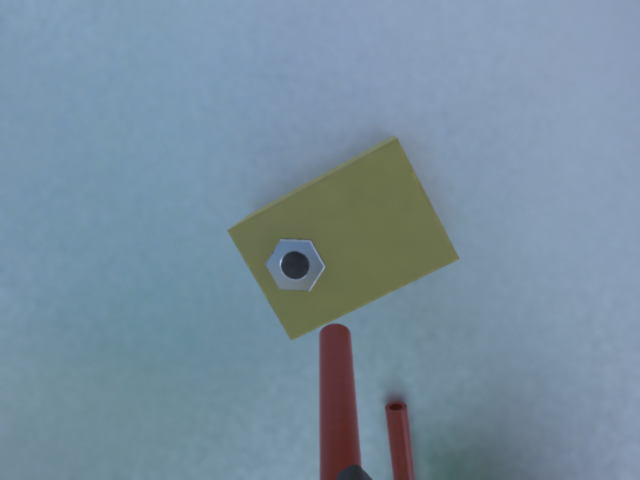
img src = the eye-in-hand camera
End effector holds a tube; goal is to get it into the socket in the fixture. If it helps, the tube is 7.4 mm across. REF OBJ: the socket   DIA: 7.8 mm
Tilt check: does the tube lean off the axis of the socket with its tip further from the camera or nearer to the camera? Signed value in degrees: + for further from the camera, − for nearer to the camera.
-16

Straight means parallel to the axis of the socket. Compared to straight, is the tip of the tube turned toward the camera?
Yes

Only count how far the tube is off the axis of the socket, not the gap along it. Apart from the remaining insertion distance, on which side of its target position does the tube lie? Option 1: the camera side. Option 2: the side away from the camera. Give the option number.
2

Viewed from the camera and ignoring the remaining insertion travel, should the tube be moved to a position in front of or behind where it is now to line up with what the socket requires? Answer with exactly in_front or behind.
in_front

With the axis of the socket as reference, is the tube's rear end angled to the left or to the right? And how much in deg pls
11 degrees right
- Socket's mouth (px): (294, 265)
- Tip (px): (335, 336)
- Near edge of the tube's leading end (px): (340, 324)
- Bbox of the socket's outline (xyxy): [280, 251, 309, 279]
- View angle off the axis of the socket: 17 degrees
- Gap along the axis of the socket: 25.5 mm
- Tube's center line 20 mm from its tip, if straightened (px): (327, 375)
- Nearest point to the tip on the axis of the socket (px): (278, 294)
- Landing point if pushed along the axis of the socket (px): (341, 300)
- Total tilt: 19 degrees
